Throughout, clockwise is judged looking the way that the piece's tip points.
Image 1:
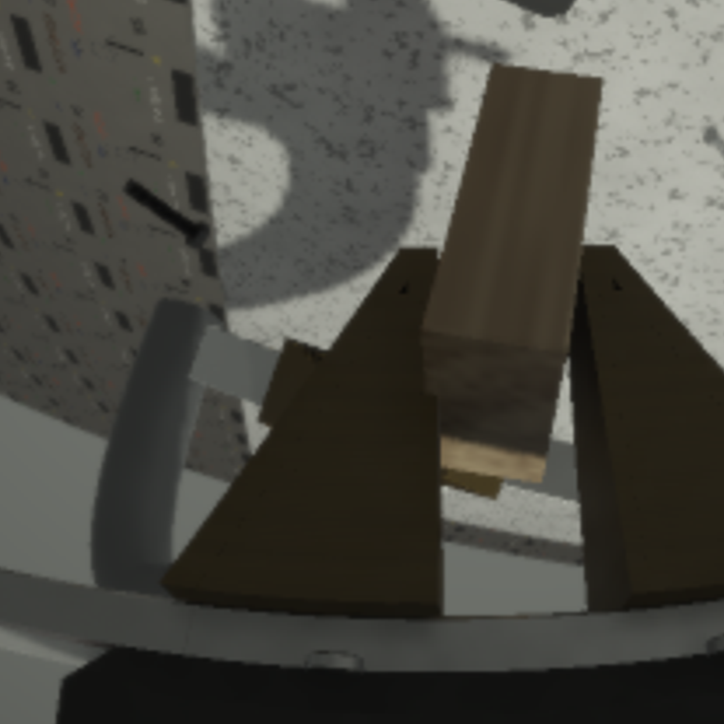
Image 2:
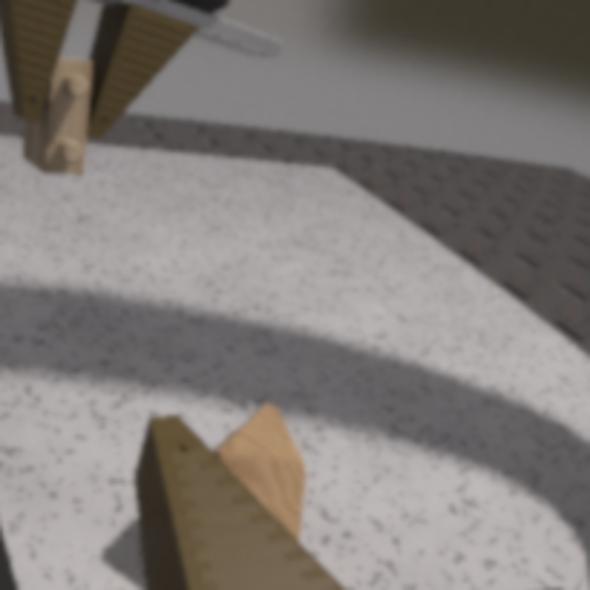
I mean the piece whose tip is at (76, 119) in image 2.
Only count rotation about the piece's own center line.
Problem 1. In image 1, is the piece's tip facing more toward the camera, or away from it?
Away

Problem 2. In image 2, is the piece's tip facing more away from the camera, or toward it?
Toward

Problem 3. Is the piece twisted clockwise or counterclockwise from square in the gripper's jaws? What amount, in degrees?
Clockwise, 12°

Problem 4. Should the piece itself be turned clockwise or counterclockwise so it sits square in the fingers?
Counterclockwise
